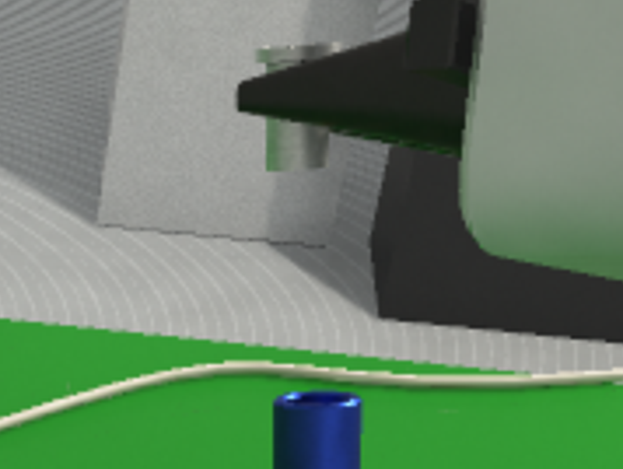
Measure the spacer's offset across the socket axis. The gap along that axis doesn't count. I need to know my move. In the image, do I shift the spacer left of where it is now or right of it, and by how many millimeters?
Right of it, 3 mm
